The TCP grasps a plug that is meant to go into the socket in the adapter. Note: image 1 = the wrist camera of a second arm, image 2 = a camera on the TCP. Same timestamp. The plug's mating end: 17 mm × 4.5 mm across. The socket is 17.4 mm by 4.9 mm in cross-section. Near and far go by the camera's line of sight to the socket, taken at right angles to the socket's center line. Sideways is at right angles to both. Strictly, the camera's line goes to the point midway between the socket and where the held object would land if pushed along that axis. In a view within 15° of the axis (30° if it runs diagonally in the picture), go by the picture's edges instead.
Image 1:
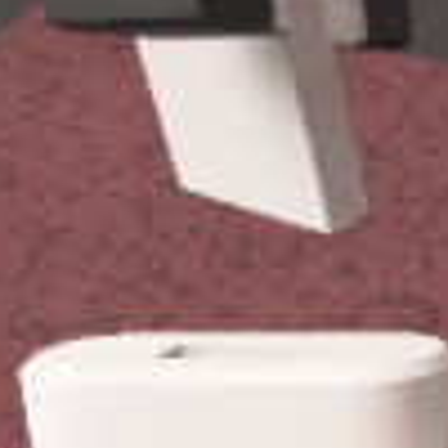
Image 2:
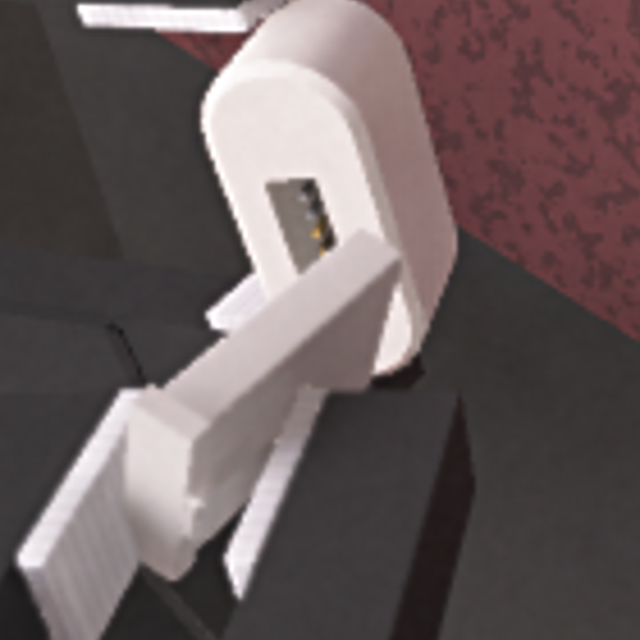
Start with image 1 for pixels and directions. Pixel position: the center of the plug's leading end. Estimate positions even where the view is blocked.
[274, 201]

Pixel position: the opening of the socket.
[274, 351]

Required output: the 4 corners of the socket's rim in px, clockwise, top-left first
[150, 358], [177, 344], [393, 344], [376, 358]

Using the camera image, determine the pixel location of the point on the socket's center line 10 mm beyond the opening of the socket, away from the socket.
[260, 223]

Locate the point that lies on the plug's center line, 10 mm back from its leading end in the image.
[243, 85]

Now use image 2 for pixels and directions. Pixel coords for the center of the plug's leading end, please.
[366, 307]

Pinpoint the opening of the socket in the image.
[318, 262]

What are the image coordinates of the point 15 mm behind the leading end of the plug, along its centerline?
[248, 412]

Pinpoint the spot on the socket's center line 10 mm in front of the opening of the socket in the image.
[284, 324]

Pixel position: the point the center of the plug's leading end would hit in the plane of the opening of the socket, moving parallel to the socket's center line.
[397, 240]

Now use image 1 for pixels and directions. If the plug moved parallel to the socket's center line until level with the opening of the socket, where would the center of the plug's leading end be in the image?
[288, 330]

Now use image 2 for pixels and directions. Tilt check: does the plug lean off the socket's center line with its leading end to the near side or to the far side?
Near side

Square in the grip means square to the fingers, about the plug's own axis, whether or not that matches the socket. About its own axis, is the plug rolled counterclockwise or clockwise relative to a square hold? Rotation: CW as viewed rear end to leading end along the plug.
Clockwise

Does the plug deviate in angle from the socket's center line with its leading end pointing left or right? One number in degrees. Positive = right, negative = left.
17

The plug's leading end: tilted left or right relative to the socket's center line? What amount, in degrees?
17° right

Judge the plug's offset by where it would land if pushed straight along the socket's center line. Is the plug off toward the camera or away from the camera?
toward the camera

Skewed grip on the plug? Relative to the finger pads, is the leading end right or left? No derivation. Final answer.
Right

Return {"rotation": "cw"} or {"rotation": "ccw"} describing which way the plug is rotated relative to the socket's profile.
{"rotation": "cw"}

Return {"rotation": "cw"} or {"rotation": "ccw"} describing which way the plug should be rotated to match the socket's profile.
{"rotation": "ccw"}

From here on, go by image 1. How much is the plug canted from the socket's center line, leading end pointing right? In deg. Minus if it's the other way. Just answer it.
8

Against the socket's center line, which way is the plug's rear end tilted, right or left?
Left
